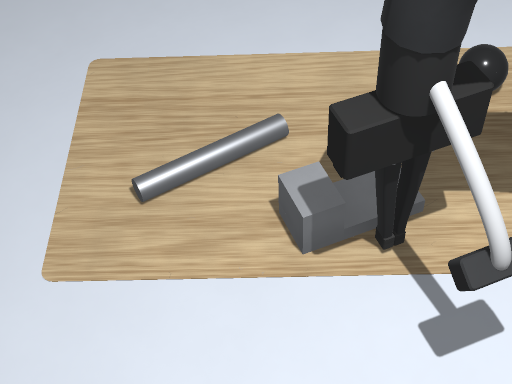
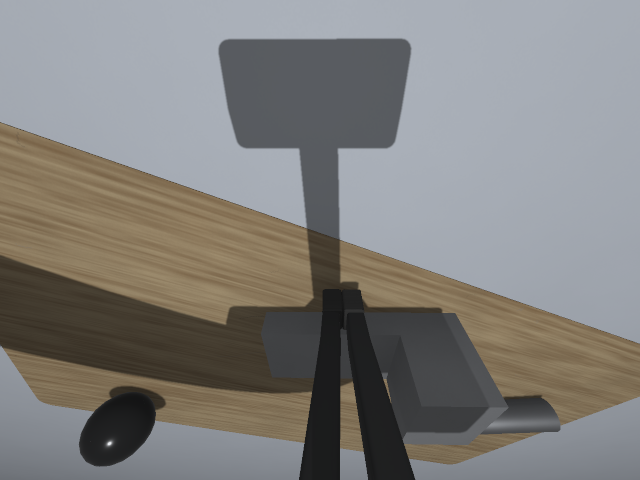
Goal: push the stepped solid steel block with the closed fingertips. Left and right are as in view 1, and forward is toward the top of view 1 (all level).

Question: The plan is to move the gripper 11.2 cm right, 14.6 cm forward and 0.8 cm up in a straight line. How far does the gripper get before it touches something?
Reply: About 2.5 cm
